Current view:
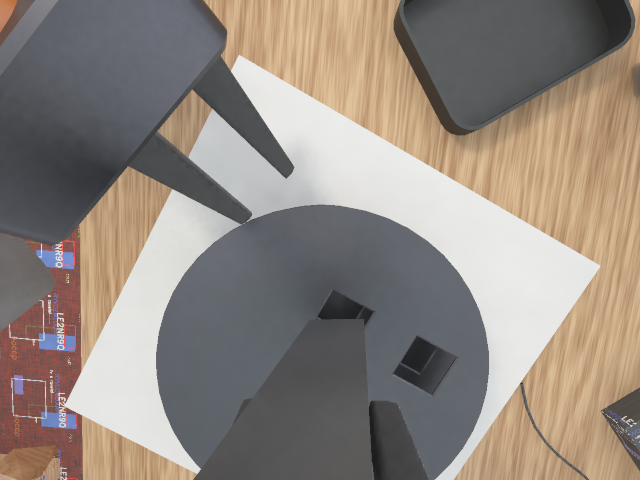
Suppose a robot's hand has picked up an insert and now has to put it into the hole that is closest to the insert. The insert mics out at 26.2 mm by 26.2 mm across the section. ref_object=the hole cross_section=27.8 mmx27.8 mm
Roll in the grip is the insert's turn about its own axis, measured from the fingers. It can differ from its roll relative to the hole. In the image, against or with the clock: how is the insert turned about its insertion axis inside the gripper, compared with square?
against the clock

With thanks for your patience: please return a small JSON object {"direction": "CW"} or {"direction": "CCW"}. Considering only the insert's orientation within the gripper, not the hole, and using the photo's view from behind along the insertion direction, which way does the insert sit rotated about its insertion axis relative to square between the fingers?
{"direction": "CCW"}

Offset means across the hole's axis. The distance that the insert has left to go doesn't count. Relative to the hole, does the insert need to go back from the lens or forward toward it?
Back from the lens, 2 mm.

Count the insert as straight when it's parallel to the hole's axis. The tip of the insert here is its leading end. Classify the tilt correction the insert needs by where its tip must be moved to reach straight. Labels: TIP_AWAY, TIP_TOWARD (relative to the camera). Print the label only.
TIP_TOWARD

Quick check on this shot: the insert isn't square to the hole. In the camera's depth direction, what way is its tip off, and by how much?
Away from the camera, 9°

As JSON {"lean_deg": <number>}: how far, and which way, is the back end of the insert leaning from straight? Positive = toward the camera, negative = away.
{"lean_deg": 9}

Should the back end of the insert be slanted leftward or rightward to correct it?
It should be slanted rightward.

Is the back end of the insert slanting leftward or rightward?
It slants leftward.

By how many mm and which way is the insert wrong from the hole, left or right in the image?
4 mm left

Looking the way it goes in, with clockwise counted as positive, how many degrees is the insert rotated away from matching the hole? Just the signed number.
-32
